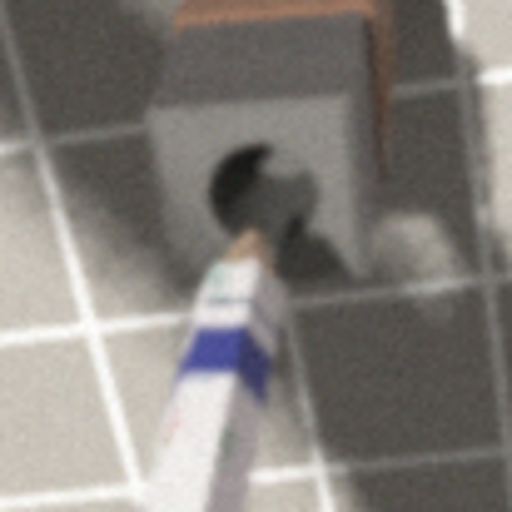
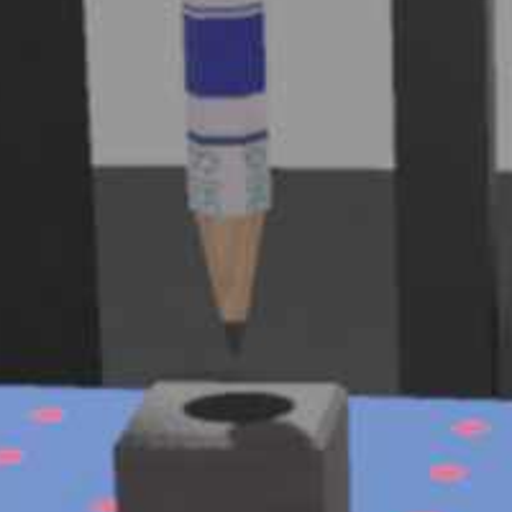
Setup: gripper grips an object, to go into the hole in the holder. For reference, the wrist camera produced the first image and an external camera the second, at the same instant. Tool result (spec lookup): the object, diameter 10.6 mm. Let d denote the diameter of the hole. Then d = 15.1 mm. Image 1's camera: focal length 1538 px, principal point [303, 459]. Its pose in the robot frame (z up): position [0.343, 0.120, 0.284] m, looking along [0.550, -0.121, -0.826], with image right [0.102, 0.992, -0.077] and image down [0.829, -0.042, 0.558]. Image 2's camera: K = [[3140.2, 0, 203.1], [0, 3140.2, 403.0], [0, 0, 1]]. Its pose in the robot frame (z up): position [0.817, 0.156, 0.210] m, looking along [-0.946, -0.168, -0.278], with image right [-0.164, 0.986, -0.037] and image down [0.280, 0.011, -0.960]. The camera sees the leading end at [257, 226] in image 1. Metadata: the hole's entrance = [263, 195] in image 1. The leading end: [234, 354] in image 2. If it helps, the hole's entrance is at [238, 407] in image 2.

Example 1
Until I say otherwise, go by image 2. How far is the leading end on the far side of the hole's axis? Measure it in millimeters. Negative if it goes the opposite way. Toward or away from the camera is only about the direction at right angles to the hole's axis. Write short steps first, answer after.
Image 2: leading end at [234, 354], hole at [238, 407]
Image 1: leading end at [257, 226], hole at [263, 195]
Let g be the gap along the axis, d the offset away from image 2's camera, and s the offset to the right in image 2
s ≈ -0.3 mm
In image 2 it looks 6.9 mm out along the axis: 0.96 g + 0.28 d = 6.9
In image 1 it looks 4.0 mm out along the axis: 0.42 g - 0.8 d - 0.43 s = 4.0
Solving: g = 7.5 mm, d = -0.9 mm
Final answer: -0.9
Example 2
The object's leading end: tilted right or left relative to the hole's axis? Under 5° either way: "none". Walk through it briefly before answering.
Leading end at [234, 354]
30 mm back along its center line: [227, 127]
If it were straight, that would be at [226, 127]
The difference has a component of 0.3 px right
At about 7.83 px/mm, that's 0.3 / 7.83 = 0.0 mm
Its back end leans asin(0.0 / 30) = 0° that way
Final answer: none
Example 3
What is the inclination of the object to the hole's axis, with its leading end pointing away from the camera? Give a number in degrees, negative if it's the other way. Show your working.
Leading end at [234, 354]
30 mm back along its center line: [227, 127]
If it were straight, that would be at [226, 127]
The difference has a component of 0.1 px towards the camera
At about 1.52 px/mm, that's 0.1 / 1.52 = 0.1 mm
Its back end leans asin(0.1 / 30) = 0° that way
Final answer: 0
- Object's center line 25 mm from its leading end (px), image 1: [236, 319]
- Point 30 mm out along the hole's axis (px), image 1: [238, 302]
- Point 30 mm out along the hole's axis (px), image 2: [230, 183]
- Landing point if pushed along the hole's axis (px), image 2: [236, 409]
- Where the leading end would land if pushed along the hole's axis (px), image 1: [263, 202]
